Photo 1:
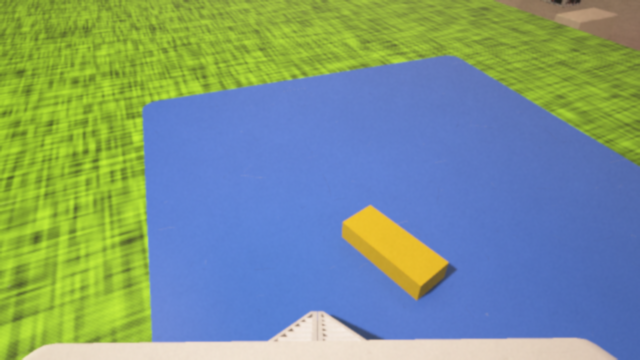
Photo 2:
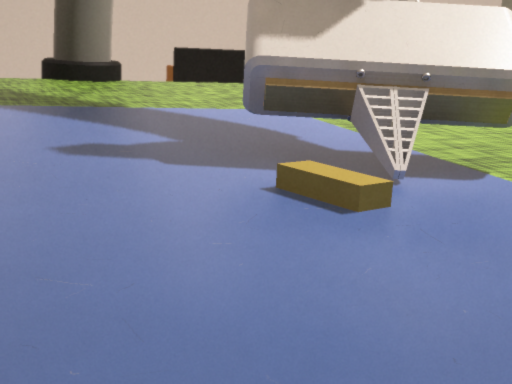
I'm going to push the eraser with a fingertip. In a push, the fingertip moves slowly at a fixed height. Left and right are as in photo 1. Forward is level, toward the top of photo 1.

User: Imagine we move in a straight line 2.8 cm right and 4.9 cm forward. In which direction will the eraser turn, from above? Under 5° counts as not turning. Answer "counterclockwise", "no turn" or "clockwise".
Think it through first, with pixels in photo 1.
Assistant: The push goes from [317, 318] to [371, 231].
In photo 1, it goes mostly up.
The center of mass is at [391, 248].
The push's line passes left of the center of mass.
Pushing up, left of the center of mass, turns it clockwise.
Answer: clockwise
